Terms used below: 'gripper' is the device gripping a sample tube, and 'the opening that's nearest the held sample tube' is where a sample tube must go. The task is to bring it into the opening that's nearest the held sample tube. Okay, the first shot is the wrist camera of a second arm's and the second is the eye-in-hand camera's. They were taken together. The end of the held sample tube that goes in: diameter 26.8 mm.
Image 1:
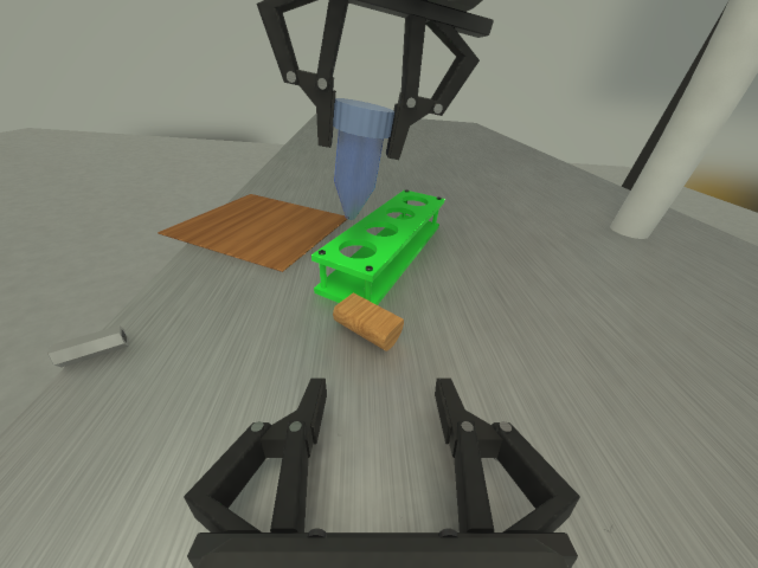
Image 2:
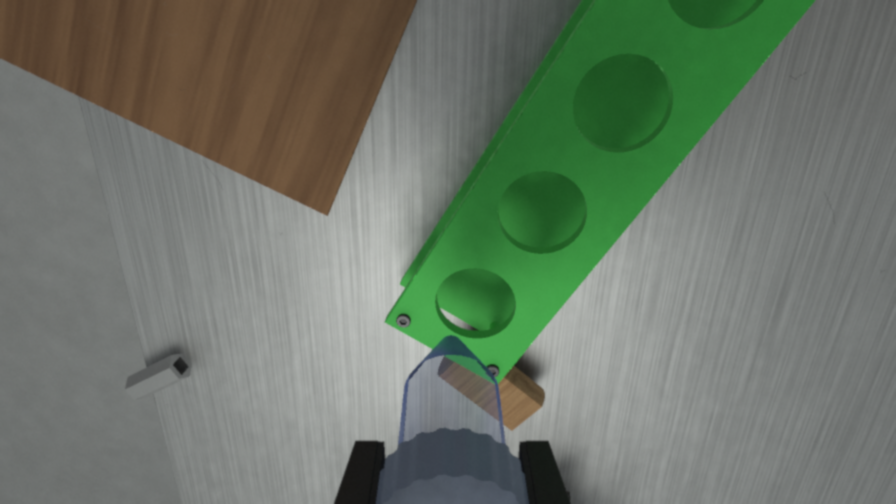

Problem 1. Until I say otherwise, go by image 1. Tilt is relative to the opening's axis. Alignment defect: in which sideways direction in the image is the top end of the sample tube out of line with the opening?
Right
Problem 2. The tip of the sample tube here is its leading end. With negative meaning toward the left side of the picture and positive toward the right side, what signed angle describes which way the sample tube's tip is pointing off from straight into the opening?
-6°
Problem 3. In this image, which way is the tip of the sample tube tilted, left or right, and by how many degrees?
Left, 6 degrees
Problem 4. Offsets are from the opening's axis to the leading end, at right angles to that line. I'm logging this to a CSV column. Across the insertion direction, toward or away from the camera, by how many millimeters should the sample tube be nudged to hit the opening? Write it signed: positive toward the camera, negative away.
-0.7
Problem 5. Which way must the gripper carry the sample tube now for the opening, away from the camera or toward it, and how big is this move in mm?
Away from the camera, 0.7 mm.
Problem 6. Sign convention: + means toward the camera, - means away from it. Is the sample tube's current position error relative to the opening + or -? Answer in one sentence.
The error is +.
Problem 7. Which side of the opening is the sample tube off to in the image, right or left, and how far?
Left, 6.0 mm
